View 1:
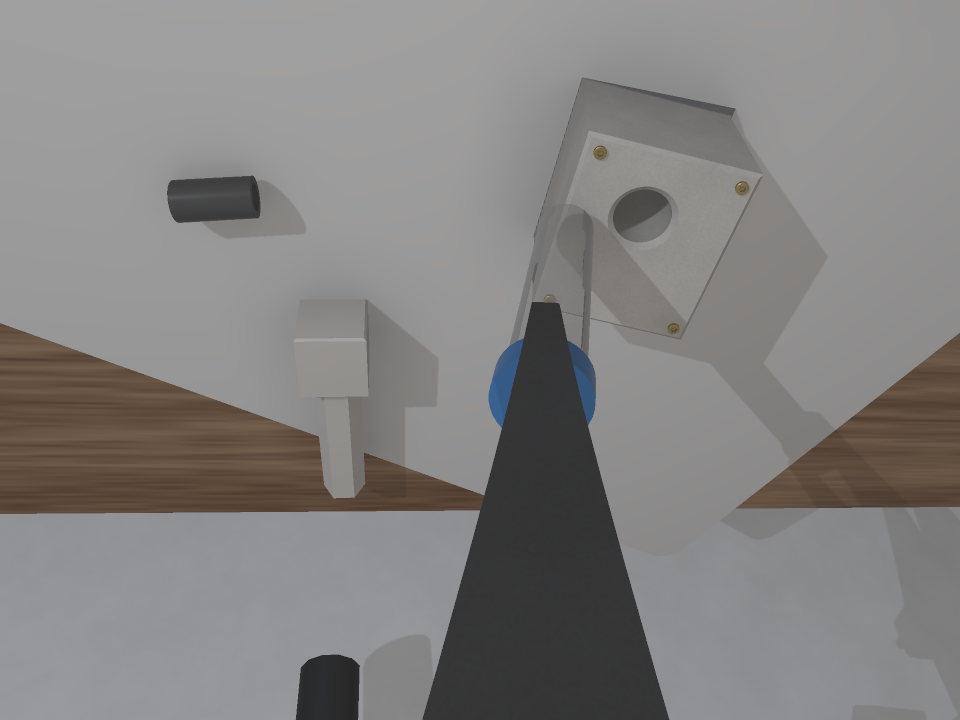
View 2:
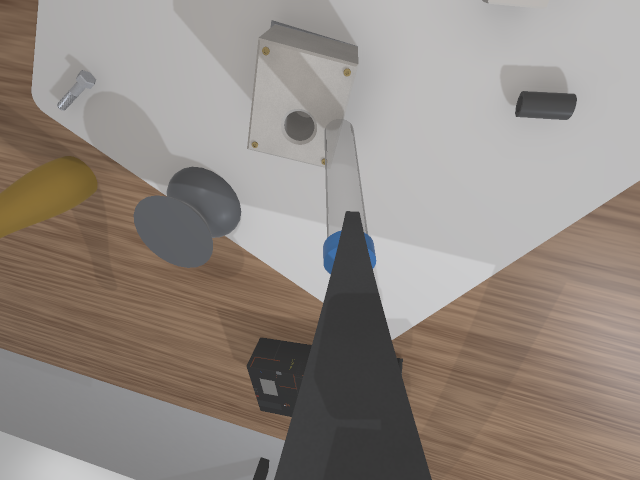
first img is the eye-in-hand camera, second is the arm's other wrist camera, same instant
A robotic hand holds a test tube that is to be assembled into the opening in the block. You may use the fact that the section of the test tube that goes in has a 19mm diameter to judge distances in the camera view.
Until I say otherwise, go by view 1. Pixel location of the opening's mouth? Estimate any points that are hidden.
x=642, y=219

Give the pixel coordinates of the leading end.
x=565, y=229

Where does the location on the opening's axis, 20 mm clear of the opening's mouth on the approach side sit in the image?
x=649, y=247

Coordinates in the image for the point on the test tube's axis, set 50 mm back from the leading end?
x=557, y=288

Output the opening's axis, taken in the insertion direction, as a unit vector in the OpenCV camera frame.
[0.07, -0.61, 0.79]

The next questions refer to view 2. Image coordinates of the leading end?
x=339, y=131

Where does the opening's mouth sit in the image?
x=298, y=127

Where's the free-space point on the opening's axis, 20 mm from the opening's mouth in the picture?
x=295, y=139

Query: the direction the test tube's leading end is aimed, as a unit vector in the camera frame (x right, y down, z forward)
[-0.01, -0.72, 0.69]

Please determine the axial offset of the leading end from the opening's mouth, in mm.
8.2 mm

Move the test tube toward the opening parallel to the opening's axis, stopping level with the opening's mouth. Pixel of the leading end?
x=339, y=127

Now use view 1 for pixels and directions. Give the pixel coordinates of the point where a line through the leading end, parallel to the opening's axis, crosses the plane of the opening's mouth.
x=565, y=218

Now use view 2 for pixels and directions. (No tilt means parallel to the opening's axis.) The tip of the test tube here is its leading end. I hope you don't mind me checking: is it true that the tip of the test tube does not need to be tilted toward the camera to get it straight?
Yes

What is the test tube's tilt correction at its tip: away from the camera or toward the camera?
The tip needs 7° away from the camera.

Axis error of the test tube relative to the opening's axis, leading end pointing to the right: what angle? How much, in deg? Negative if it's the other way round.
-6

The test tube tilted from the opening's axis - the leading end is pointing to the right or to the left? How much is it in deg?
left, 6°

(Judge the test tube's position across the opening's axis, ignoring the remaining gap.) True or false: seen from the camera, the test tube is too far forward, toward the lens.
True

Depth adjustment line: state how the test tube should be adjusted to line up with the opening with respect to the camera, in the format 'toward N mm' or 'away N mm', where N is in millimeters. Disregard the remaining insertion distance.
away 6.2 mm
